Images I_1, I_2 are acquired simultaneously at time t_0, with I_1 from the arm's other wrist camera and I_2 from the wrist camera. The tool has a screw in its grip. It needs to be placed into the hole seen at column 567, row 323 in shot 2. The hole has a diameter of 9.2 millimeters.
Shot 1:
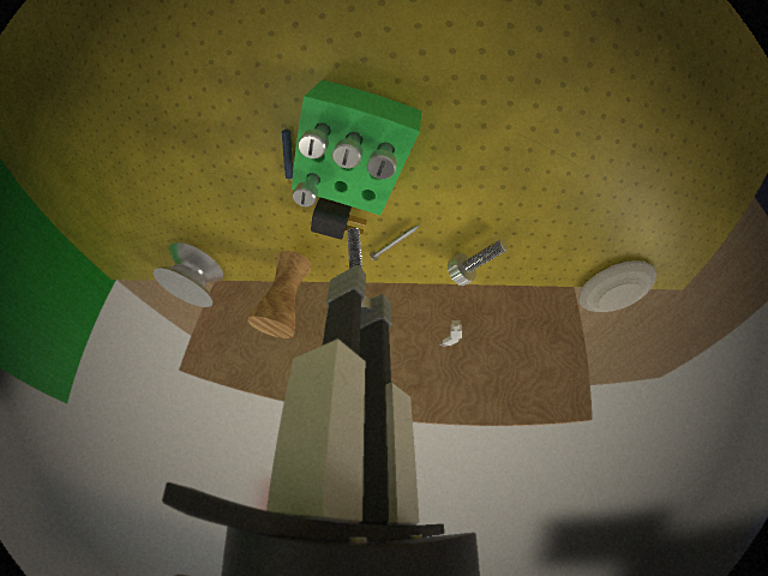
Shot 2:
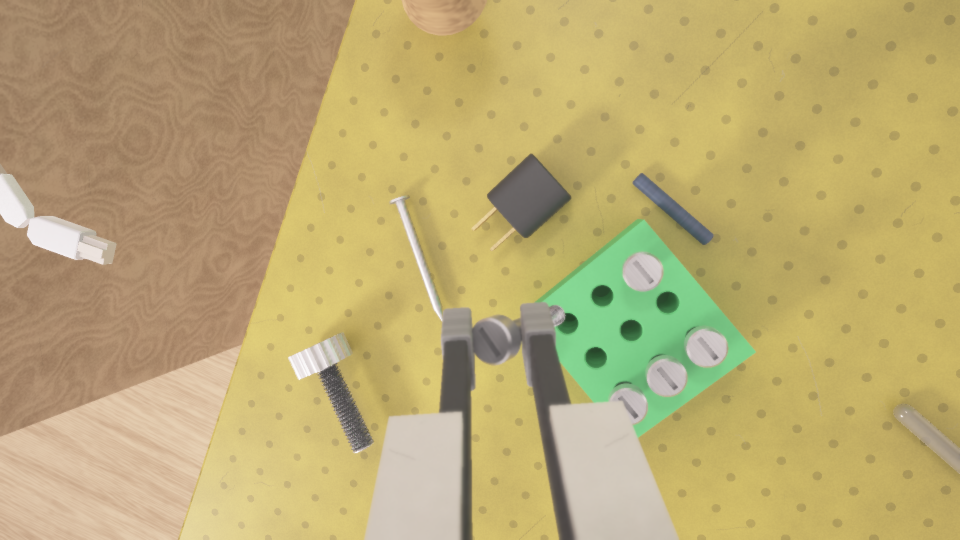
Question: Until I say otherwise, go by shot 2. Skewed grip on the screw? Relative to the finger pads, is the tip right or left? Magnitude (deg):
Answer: right, 31°
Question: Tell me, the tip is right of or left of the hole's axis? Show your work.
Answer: Tip at (556, 314), hole at (567, 323)
Gap along the axis ≈ 25.8 mm
Pushed straight in, it lands at (558, 304)
Its miss has a component of 8.9 px left
Scale that way ≈ 2.36 px/mm
Offset = 8.9 / 2.36 = 3.8 mm
=> left
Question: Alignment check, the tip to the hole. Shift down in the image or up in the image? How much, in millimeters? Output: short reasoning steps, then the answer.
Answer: Tip at (556, 314), hole at (567, 323)
Gap along the axis ≈ 25.8 mm
Pushed straight in, it lands at (558, 304)
Its miss has a component of 18.6 px up in the image
Scale that way ≈ 2.31 px/mm
Offset = 18.6 / 2.31 = 8.1 mm
=> down, 8.1 mm
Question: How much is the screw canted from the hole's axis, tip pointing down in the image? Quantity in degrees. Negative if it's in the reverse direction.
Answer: -2
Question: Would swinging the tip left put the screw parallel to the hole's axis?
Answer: yes
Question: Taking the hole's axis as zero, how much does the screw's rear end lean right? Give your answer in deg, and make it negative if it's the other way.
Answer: -22
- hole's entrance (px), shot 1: (368, 195)
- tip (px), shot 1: (353, 230)
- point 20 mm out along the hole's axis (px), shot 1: (362, 216)
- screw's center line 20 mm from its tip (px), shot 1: (355, 260)
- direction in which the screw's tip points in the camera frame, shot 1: [-0.08, -0.96, 0.25]
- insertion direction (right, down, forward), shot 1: [0.15, -0.84, 0.52]
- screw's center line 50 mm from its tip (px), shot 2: (490, 341)
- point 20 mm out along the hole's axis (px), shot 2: (566, 332)
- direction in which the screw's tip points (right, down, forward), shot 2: [0.52, -0.11, 0.85]
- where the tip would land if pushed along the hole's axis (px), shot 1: (361, 203)
